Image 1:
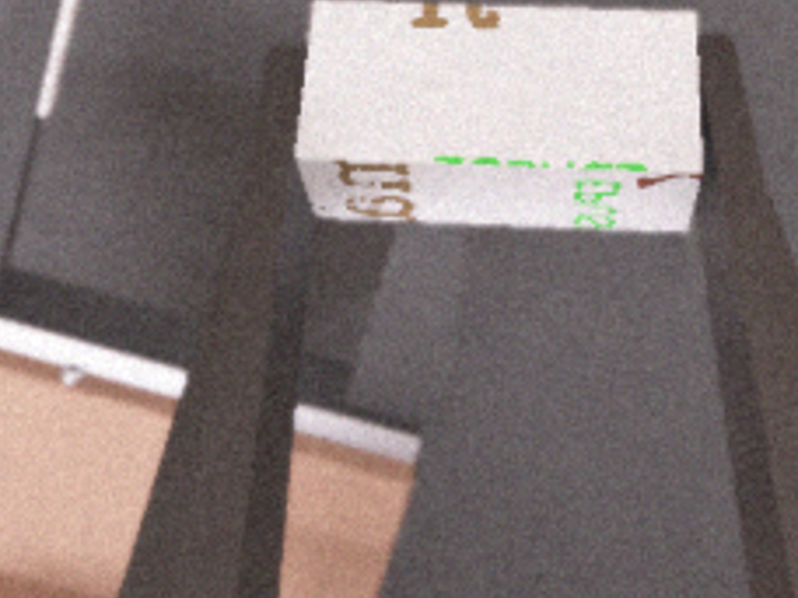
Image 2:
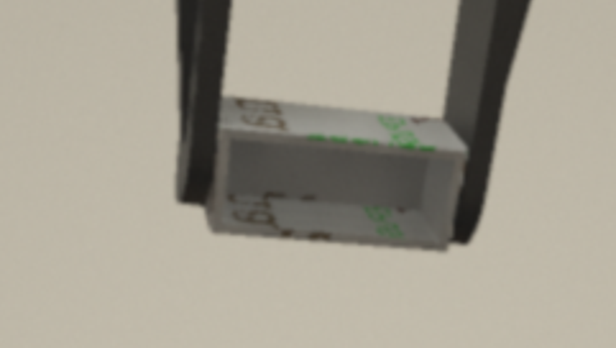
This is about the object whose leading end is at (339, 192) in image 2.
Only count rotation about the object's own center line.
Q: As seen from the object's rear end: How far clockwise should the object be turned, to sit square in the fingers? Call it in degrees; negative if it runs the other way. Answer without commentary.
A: -4

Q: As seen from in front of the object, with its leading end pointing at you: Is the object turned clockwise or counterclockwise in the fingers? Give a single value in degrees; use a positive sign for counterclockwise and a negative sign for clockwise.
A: +4

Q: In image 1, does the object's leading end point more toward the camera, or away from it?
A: away

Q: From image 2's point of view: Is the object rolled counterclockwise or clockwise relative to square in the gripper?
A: counterclockwise

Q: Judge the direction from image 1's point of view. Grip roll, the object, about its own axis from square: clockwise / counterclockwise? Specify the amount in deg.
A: clockwise, 4 degrees
